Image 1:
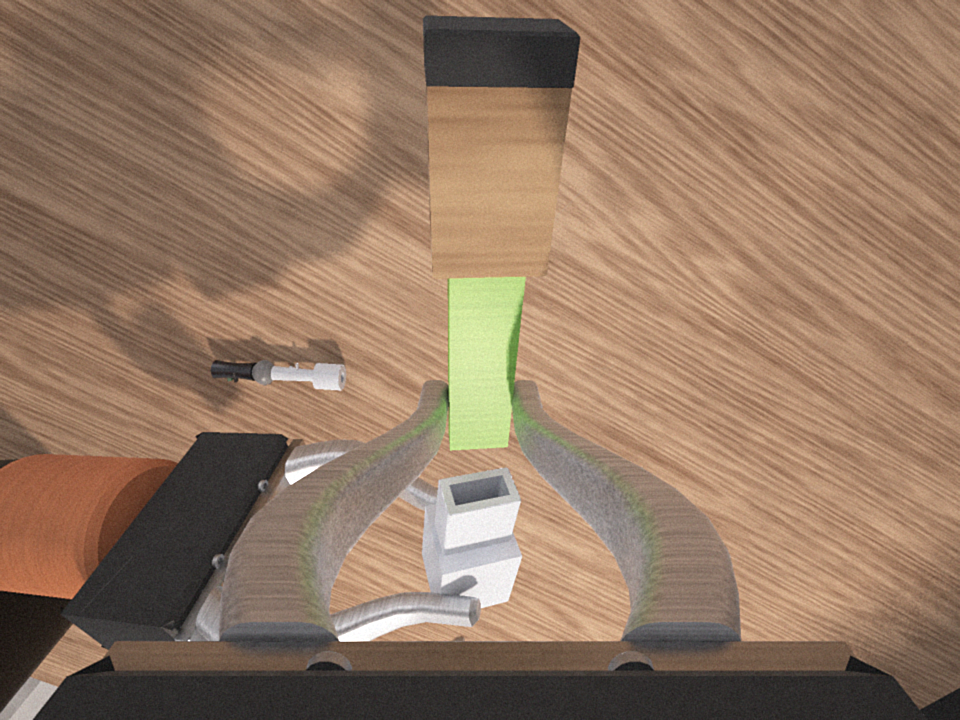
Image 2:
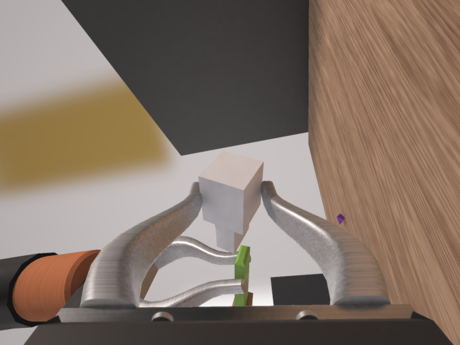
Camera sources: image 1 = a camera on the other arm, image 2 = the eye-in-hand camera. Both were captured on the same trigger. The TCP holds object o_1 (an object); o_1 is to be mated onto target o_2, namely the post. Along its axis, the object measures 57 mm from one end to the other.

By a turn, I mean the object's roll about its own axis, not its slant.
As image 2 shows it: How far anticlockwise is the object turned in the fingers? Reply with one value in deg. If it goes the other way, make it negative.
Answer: -27

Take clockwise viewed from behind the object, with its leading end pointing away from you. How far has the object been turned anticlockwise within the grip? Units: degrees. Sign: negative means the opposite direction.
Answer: -27

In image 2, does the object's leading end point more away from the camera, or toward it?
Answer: away

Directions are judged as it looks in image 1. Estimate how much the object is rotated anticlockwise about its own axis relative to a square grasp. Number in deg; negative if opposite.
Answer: +27
